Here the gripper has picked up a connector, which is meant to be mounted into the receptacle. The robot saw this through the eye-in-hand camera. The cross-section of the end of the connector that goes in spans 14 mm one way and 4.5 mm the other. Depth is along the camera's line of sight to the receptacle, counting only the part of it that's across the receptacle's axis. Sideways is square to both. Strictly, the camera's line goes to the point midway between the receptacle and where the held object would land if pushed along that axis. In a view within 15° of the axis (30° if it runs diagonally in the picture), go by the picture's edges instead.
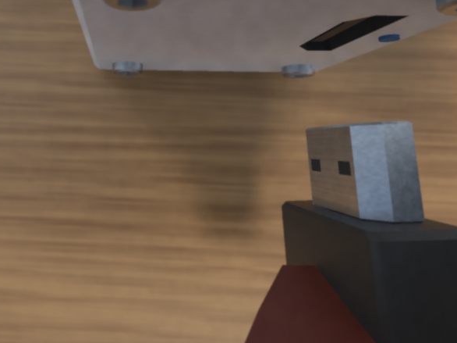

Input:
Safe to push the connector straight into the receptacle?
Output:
Not yet. Tilt the connector's tail end 2° left, pivoting on its tip. Then push it straight in.
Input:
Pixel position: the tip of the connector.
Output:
(345, 125)
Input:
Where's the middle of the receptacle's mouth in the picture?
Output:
(340, 35)
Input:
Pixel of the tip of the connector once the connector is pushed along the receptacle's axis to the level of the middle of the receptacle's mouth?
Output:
(340, 36)
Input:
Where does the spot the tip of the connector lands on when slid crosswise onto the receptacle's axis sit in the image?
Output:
(346, 125)
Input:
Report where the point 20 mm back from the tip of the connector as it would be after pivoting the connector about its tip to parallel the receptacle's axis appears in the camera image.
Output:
(358, 324)
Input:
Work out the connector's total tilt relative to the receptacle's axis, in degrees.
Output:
3°
